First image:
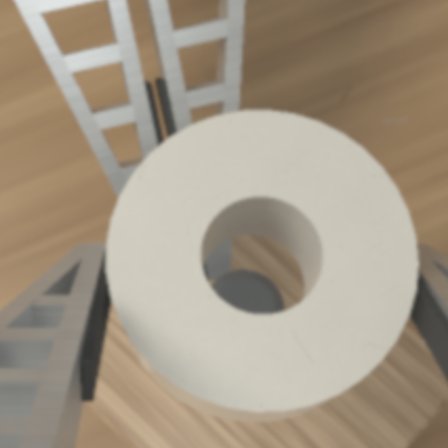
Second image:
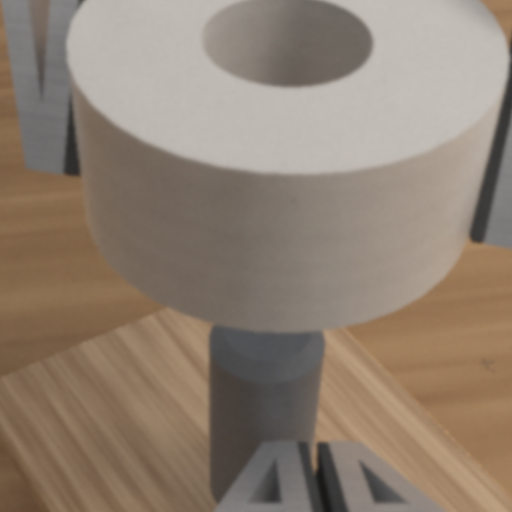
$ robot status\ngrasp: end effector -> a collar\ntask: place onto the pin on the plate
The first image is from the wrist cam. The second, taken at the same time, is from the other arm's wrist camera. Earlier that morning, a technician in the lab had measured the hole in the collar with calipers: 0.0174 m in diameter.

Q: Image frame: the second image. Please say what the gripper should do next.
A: It's lined up and straight, so guide it straight on.
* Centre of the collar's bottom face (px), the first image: (251, 285)
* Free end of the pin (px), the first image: (244, 306)
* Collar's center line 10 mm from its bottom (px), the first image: (256, 271)
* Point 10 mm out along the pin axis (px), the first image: (248, 295)
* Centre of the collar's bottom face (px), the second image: (277, 199)
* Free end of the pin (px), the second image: (267, 329)
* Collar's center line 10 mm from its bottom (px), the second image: (282, 124)
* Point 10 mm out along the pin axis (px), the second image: (270, 271)
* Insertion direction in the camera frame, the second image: [-0.01, 0.62, 0.79]
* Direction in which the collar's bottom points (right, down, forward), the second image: [-0.01, 0.61, 0.79]
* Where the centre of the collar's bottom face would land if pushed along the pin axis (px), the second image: (270, 327)
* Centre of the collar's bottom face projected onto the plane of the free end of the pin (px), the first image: (243, 309)
